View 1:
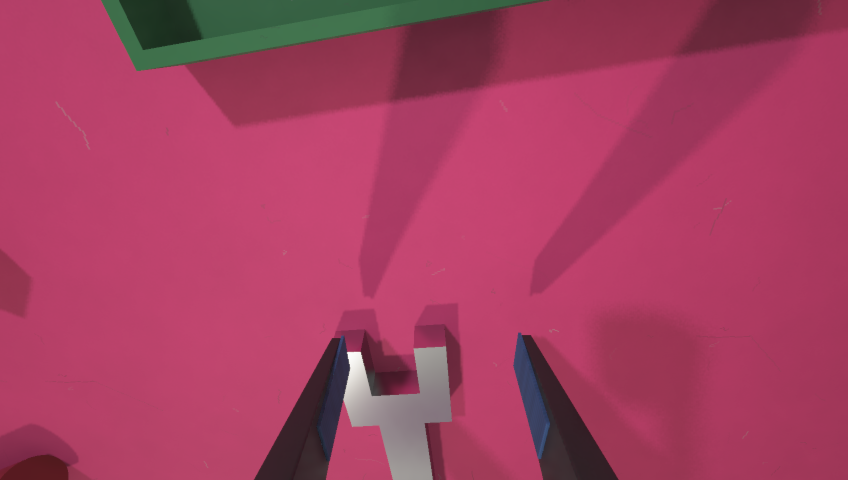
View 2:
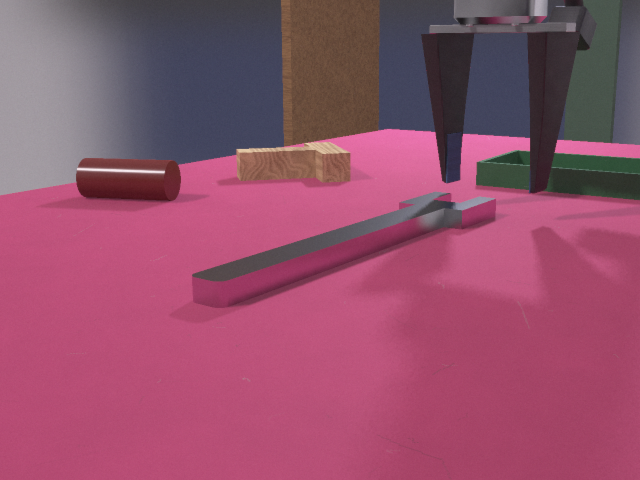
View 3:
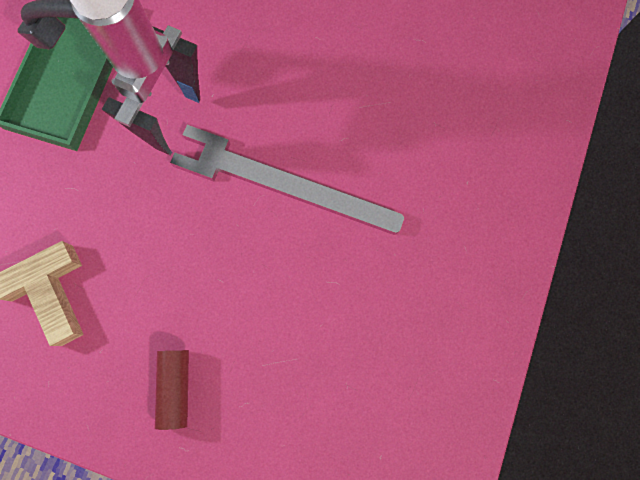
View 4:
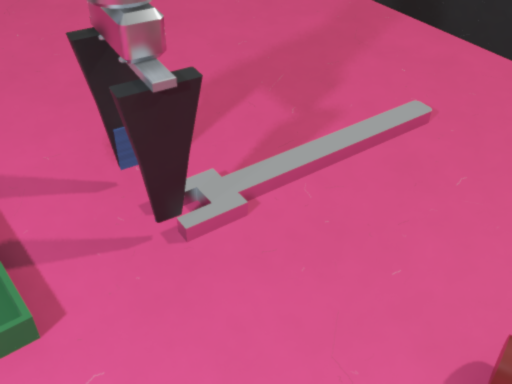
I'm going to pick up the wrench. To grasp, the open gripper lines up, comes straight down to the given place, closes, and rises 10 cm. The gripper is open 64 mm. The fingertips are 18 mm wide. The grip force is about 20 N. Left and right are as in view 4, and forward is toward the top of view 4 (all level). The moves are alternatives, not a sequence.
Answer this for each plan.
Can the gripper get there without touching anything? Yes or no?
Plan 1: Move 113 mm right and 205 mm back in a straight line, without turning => No
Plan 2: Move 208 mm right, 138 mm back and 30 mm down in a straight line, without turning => No
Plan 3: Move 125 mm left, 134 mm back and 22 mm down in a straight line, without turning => No
